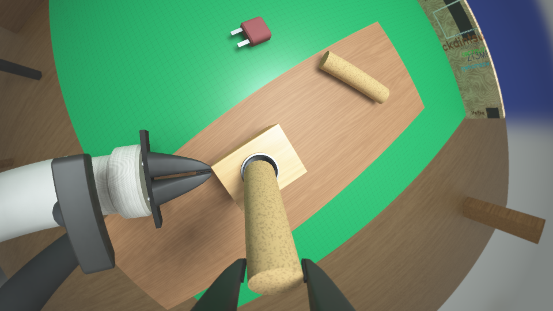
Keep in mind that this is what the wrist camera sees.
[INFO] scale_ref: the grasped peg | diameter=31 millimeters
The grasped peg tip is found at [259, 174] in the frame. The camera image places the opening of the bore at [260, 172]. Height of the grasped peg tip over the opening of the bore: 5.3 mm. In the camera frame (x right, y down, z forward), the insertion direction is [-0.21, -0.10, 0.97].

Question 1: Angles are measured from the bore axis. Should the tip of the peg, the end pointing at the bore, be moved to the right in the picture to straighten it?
No

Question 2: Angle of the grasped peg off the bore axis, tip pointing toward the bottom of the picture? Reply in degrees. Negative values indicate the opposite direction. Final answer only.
-19

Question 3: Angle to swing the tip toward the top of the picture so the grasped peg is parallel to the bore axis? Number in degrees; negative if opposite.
-19

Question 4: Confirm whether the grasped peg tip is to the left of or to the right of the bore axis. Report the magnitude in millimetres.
2 mm left

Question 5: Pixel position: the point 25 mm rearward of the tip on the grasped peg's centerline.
[261, 188]

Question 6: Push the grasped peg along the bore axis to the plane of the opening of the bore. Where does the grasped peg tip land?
[258, 173]

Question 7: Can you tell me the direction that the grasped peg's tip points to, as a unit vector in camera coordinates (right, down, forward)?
[-0.14, -0.42, 0.90]

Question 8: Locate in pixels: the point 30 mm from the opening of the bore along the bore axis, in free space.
[264, 178]

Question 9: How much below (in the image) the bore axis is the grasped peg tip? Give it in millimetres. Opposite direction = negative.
+1
